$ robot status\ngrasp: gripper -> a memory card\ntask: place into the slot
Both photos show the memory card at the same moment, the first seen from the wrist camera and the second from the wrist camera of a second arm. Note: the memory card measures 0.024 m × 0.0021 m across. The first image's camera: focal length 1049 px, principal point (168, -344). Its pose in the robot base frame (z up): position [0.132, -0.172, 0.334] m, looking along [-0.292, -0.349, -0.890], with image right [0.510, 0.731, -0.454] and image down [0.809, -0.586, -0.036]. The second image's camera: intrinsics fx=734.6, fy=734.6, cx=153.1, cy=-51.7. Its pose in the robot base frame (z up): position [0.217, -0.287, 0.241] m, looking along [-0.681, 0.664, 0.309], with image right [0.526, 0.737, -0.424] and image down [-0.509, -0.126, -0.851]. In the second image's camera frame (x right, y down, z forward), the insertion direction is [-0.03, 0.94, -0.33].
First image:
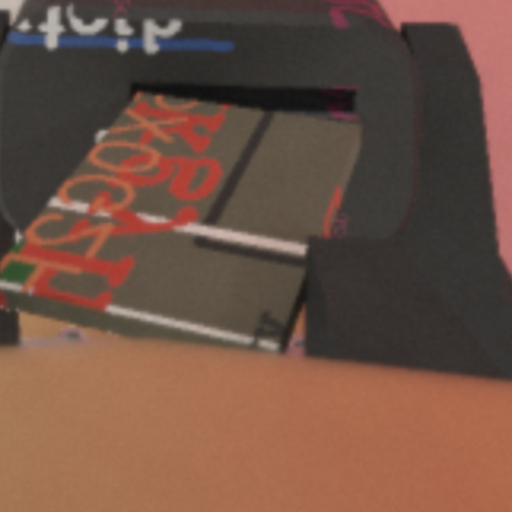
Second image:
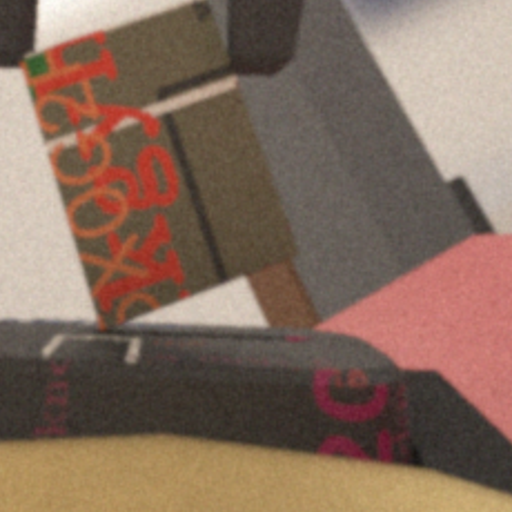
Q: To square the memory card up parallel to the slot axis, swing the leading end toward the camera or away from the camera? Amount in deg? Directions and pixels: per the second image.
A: toward, 8 degrees

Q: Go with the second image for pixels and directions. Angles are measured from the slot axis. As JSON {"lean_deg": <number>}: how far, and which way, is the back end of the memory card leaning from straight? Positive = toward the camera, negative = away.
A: {"lean_deg": 8}

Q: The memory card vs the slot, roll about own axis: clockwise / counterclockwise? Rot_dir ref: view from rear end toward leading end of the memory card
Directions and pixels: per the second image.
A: counterclockwise

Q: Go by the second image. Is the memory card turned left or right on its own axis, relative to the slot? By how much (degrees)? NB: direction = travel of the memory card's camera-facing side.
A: right, 3 degrees
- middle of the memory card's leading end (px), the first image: (246, 117)
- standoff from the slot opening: 4 mm
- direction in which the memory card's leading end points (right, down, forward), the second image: [0.33, 0.92, -0.21]
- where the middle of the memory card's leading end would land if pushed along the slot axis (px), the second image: (201, 335)
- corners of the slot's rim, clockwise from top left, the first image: (130, 84), (356, 91), (355, 115), (130, 108)

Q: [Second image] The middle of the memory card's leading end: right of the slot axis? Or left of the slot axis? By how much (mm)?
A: 0 mm

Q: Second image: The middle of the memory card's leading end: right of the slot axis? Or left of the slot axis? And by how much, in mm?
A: 0 mm
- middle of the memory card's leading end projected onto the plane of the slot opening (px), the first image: (243, 99)
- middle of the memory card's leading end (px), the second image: (201, 291)
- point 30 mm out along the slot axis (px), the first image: (269, 249)
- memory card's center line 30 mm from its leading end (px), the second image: (118, 41)
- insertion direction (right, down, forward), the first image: [0.00, 0.02, 1.00]

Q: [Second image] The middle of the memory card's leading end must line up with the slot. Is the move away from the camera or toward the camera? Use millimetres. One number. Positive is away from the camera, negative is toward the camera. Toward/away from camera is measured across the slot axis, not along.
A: 0

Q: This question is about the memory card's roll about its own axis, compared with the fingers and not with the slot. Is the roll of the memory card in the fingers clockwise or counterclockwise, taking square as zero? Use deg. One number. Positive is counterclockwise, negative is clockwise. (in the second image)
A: +5

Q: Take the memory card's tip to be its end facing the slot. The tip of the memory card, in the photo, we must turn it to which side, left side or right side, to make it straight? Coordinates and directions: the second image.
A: left

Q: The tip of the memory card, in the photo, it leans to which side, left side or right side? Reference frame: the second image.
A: right
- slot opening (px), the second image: (201, 335)
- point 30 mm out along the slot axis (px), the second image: (203, 68)
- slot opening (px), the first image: (243, 99)
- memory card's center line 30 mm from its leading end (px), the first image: (134, 308)

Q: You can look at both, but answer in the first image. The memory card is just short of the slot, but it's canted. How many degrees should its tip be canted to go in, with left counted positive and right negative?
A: +22°

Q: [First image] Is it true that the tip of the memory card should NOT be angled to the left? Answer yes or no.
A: no
